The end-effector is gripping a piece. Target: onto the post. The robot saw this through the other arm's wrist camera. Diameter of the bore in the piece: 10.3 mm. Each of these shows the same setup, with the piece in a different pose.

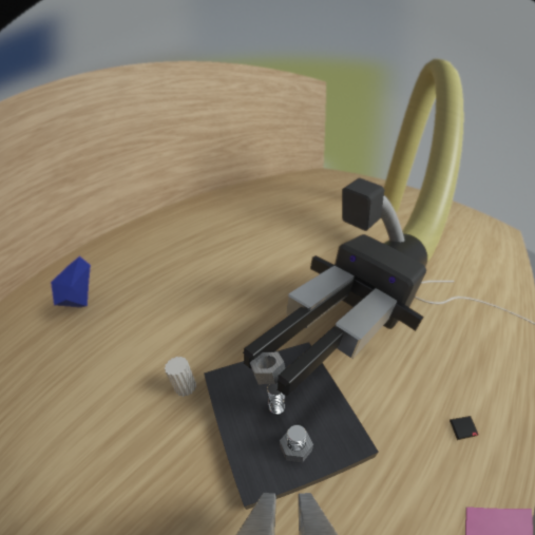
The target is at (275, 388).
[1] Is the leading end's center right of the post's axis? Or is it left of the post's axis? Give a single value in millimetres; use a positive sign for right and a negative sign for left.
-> -3

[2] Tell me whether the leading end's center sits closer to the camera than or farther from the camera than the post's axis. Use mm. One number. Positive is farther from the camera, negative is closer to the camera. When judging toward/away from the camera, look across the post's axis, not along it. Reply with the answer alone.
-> 1

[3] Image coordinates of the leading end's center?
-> (269, 374)

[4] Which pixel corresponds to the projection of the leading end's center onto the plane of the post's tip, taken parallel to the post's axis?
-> (271, 386)

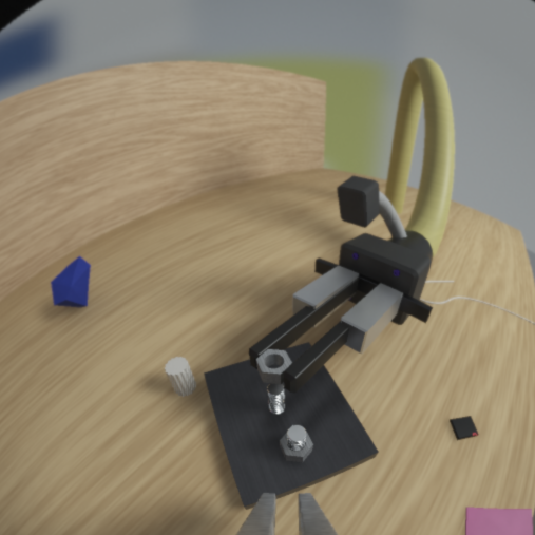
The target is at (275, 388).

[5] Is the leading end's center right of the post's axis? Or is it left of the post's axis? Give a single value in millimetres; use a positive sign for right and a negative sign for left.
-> 0

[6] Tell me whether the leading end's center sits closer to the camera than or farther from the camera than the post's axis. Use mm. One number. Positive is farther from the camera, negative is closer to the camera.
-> 0

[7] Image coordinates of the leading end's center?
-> (274, 371)

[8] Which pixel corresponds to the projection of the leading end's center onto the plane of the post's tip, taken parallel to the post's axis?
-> (275, 388)

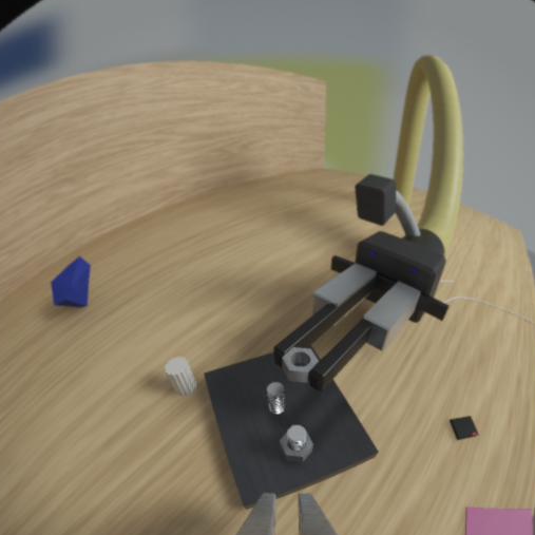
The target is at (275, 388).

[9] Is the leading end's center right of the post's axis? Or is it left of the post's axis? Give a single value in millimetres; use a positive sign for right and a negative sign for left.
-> 13

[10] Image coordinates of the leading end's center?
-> (299, 370)

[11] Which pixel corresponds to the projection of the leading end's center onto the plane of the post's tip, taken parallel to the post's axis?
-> (299, 388)
